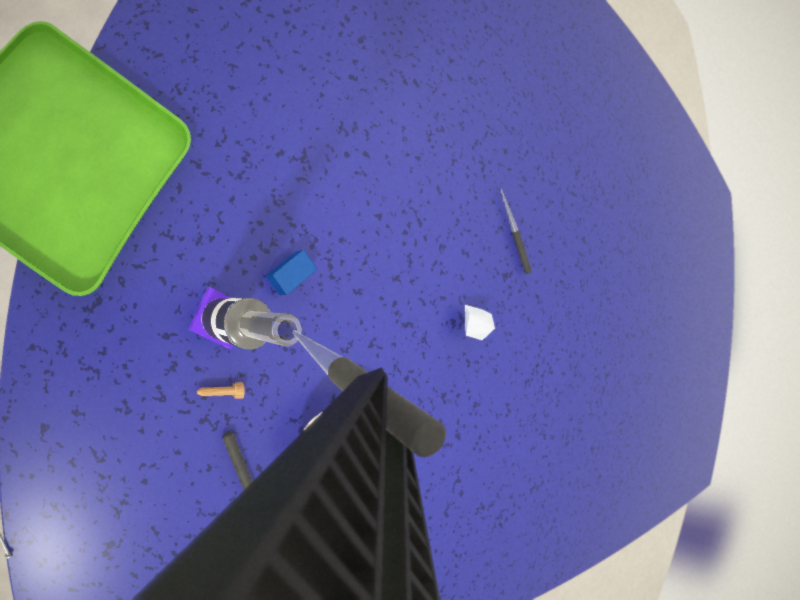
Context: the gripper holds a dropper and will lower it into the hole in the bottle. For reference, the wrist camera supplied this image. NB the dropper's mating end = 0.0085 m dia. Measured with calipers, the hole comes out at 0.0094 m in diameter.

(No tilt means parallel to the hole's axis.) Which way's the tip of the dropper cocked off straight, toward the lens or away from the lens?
Away
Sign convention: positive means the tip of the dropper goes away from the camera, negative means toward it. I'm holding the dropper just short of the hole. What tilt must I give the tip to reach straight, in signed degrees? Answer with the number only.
-4.3
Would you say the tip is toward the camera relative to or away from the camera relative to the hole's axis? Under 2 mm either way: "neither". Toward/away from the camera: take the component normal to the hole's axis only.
neither
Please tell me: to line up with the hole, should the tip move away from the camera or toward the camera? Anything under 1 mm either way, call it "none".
none
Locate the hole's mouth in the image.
(287, 330)
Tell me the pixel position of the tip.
(294, 332)
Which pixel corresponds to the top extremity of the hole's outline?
(289, 319)
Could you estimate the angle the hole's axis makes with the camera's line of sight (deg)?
22.3°
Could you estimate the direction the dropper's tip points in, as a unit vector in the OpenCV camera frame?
[-0.50, -0.17, 0.85]
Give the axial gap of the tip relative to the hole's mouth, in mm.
7 mm
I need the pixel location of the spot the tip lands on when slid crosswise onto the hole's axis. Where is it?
(293, 331)
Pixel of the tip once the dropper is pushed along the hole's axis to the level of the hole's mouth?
(288, 331)
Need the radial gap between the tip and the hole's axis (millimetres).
1 mm
